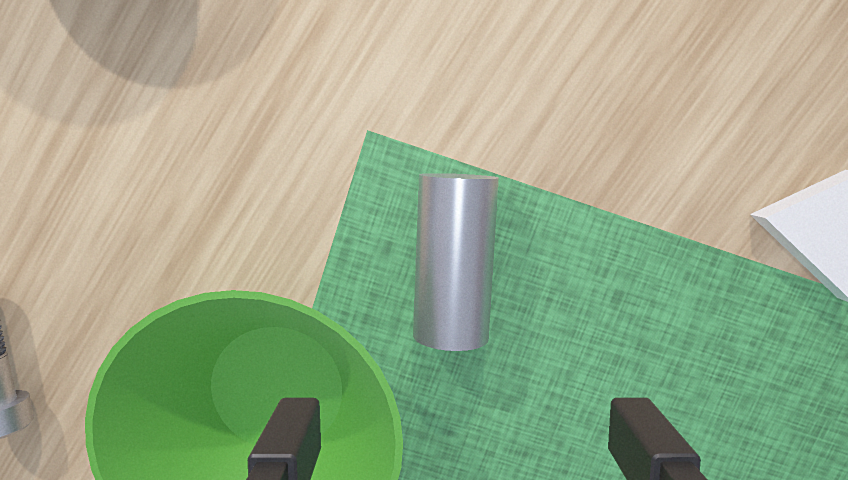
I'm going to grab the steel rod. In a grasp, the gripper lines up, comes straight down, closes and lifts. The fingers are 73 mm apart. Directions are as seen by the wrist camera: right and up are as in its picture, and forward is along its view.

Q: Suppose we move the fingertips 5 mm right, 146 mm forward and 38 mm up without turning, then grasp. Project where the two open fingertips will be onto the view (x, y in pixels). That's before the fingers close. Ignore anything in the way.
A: (383, 257) and (524, 257)

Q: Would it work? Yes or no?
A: Yes

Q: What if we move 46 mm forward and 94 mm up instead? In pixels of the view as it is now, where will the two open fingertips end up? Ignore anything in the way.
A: (346, 100) and (563, 100)

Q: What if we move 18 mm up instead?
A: (320, 352) and (608, 351)

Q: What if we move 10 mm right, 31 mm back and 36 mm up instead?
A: (341, 297) and (711, 296)

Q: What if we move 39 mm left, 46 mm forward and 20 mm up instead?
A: (231, 320) and (448, 320)
